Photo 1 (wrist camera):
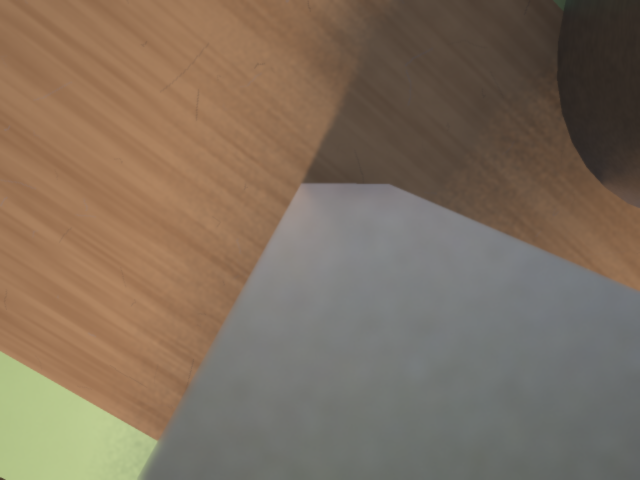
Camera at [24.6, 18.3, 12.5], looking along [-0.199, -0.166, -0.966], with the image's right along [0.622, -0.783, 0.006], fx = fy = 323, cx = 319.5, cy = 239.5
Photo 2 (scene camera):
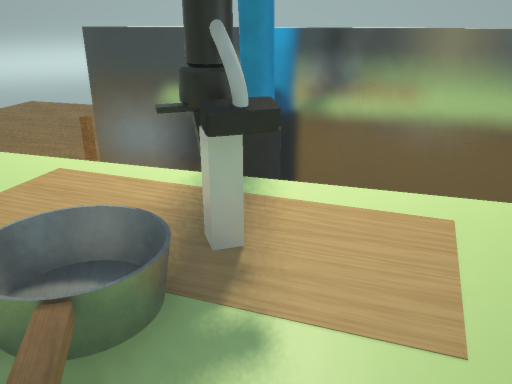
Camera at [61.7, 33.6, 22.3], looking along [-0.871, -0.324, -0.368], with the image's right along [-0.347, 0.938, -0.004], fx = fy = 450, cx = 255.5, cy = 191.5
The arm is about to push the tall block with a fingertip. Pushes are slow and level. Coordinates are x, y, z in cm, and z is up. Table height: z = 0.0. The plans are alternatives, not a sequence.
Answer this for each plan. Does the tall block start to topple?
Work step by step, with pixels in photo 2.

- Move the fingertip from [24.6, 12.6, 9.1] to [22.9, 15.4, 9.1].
Center of mass: [222, 186]
Path: [186, 159] to [219, 157]
The push is 9.1 cm up, and the edge of the base is 1.7 cm past the center of mass.
Tipping takes table friction over about 0.2, and most tables have more.
Answer: Yes

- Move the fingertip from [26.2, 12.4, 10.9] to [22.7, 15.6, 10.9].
Center of mass: [222, 186]
Path: [175, 146] to [222, 139]
The push is 10.9 cm up, and the edge of the base is 1.7 cm past the center of mass.
Tipping takes table friction over about 0.2, and most tables have more.
Answer: Yes

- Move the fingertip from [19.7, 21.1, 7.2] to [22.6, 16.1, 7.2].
Center of mass: [222, 186]
Path: [283, 171] to [227, 175]
The push is 7.2 cm up, and the edge of the base is 1.7 cm past the center of mass.
Tipping takes table friction over about 0.2, and most tables have more.
Answer: Yes

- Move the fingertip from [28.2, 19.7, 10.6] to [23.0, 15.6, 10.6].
Center of mass: [222, 186]
Path: [239, 163] to [220, 143]
The push is 10.6 cm up, and the edge of the base is 2.0 cm past the center of mass.
Tipping takes table friction over about 0.2, and most tables have more.
Answer: Yes
